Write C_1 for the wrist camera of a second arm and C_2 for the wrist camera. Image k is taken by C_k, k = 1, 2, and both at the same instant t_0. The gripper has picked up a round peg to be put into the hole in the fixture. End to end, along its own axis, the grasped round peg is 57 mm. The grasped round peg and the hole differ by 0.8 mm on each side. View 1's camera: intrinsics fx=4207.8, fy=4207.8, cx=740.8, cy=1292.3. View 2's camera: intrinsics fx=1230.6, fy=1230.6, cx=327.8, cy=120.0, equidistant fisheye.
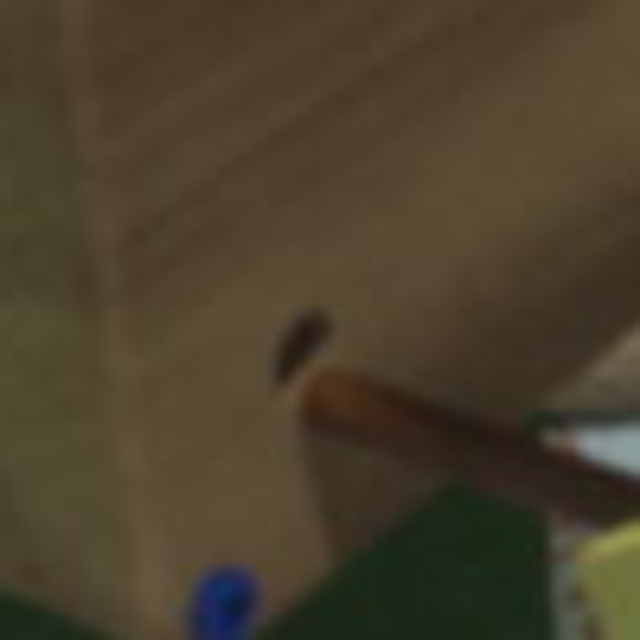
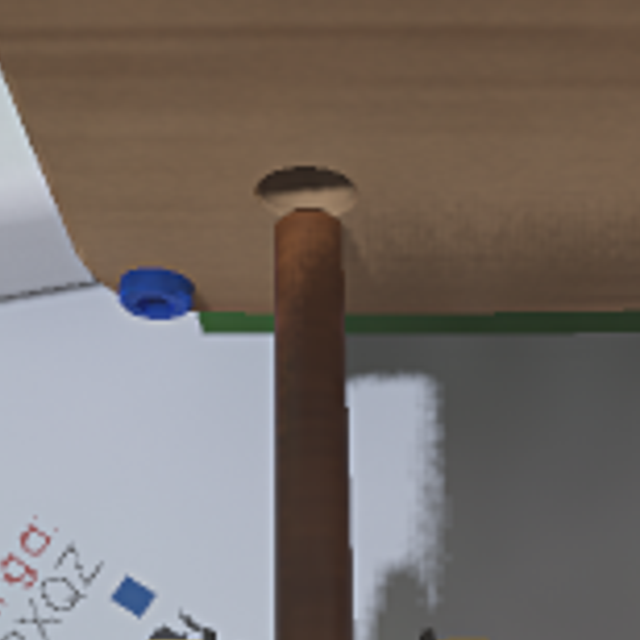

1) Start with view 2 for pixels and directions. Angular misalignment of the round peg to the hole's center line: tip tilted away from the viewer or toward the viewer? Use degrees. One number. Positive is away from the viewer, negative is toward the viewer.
1

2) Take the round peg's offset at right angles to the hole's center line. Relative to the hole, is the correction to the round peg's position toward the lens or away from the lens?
Toward the lens

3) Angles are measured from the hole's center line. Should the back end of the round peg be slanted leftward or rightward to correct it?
It should be slanted leftward.
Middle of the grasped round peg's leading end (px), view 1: [311, 394]
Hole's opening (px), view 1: [305, 358]
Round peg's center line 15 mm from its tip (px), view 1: [500, 460]
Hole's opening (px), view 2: [306, 194]
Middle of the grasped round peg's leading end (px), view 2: [308, 218]
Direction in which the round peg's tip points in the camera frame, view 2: [-0.02, -0.82, 0.57]
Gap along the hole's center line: 0 mm
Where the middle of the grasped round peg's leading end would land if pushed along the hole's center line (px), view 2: [308, 215]
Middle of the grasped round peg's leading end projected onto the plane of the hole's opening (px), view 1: [309, 393]

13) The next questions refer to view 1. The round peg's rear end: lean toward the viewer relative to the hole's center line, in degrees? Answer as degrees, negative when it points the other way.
-1
